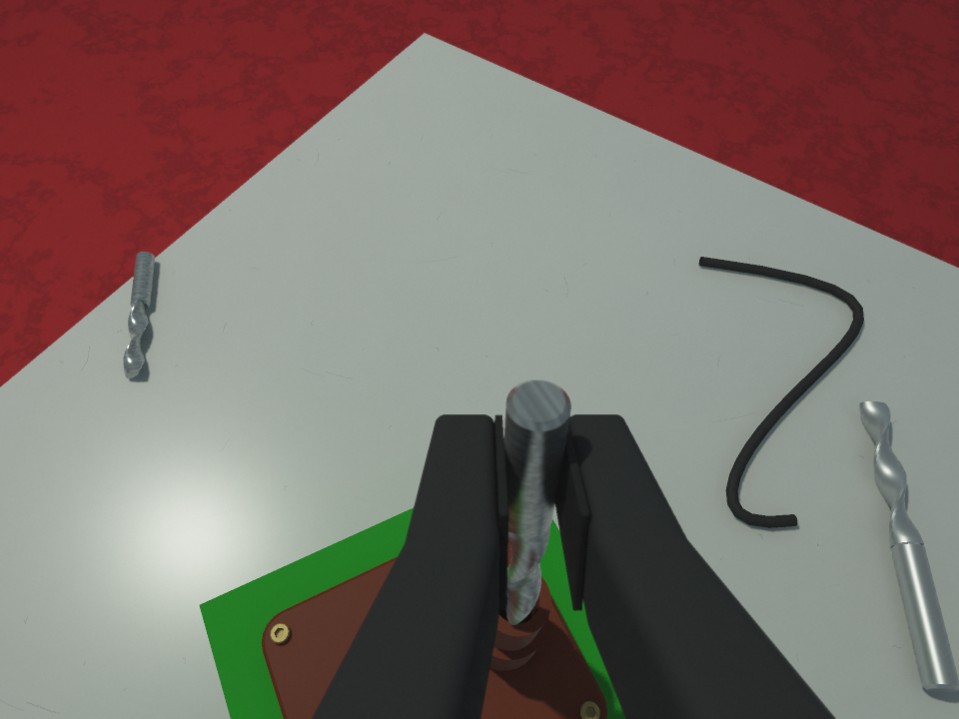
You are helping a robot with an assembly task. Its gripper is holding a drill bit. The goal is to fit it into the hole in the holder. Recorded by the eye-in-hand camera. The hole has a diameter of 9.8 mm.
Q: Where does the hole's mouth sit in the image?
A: (516, 599)

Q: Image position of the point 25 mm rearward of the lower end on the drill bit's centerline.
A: (522, 552)

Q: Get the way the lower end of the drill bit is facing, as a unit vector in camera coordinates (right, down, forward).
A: [0.00, 0.66, 0.75]

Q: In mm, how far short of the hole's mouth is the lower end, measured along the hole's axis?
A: Unclear from nearly end-on: about 0 to 12 mm. A side view would help.

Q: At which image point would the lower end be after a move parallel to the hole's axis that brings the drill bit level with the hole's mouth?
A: (516, 605)

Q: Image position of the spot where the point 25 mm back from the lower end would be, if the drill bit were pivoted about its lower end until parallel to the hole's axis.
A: (529, 574)

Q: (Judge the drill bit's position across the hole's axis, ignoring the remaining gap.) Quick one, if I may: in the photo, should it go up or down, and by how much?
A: Up, 1 mm

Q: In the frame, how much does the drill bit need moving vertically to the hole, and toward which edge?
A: 1 mm, toward the top edge

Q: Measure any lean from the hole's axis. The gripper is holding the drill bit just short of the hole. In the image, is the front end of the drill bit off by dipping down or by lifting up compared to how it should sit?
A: down

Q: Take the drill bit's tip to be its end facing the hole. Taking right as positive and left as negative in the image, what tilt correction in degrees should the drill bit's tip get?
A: -3°

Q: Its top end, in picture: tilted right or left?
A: left
